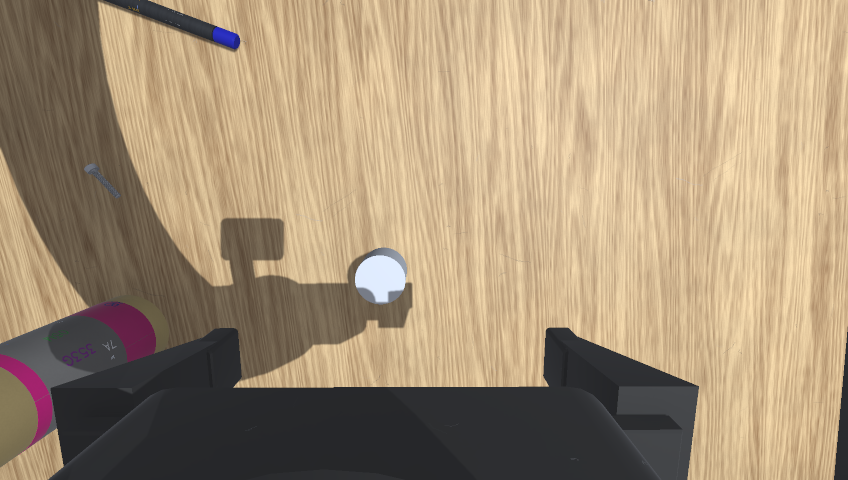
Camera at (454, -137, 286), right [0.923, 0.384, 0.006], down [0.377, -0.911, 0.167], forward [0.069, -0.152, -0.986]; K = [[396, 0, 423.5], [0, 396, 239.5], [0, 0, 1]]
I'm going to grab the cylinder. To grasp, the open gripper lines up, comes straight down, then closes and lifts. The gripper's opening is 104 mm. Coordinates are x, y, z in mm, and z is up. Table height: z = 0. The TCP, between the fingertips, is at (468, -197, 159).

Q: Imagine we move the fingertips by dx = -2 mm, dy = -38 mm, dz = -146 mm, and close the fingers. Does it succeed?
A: No

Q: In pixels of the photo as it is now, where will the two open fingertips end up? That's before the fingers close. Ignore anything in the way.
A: (313, 306) and (457, 306)

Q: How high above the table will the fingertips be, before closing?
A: 13 mm

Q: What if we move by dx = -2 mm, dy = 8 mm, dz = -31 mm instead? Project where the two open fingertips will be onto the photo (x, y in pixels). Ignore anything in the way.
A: (276, 301) and (525, 301)

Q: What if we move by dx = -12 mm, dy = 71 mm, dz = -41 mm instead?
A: (312, 151) and (561, 151)

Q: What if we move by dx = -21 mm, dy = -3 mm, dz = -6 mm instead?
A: (189, 332) and (483, 332)

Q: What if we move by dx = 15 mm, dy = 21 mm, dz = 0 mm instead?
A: (301, 314) and (609, 314)
